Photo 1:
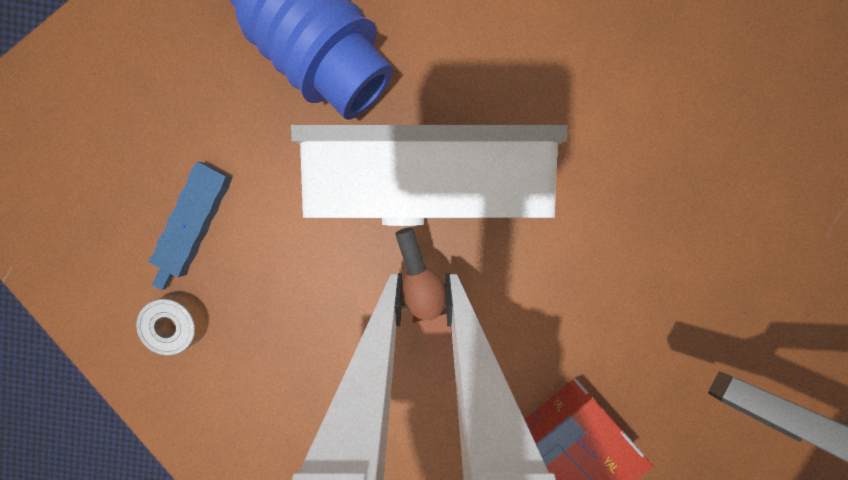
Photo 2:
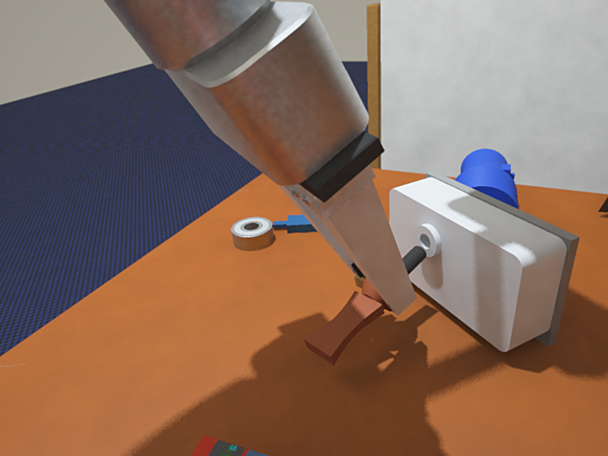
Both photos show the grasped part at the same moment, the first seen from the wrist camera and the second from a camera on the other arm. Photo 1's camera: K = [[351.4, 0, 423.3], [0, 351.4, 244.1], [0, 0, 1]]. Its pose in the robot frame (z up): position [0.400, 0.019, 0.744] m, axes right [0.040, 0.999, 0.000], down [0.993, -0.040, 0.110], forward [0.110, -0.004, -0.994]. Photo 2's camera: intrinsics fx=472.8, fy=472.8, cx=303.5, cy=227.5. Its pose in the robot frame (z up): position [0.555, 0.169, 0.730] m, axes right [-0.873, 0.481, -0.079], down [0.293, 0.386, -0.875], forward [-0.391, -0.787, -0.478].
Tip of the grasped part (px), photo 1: (404, 230)
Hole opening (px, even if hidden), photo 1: (403, 224)
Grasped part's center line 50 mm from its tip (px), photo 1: (435, 330)
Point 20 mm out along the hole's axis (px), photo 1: (403, 273)
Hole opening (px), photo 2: (425, 241)
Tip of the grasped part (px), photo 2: (420, 251)
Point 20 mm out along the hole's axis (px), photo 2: (393, 252)
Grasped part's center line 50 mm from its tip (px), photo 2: (357, 313)
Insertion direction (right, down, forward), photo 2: [0.89, -0.28, 0.36]
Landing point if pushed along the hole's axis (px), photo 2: (424, 250)
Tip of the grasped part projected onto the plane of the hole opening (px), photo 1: (404, 223)
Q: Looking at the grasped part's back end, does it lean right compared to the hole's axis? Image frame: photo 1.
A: Yes
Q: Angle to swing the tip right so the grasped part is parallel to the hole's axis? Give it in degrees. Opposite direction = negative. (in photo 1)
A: 17
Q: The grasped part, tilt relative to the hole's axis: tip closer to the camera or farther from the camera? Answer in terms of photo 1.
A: Closer
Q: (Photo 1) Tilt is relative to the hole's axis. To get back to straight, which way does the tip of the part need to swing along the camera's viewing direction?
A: Away from the camera
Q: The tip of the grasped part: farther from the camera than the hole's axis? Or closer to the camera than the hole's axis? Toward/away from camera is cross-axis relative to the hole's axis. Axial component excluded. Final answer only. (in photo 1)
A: Farther
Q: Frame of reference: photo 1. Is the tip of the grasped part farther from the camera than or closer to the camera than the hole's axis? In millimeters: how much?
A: Farther, 5.3 mm
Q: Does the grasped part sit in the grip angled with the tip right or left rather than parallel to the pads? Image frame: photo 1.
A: Left
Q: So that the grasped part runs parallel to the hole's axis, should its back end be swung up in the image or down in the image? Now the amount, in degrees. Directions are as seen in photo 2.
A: Up, 20°
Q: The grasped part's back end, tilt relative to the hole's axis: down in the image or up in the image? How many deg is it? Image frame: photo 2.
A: Down, 20°
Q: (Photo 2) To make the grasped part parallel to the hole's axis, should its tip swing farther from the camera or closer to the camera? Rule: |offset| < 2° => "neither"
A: Closer
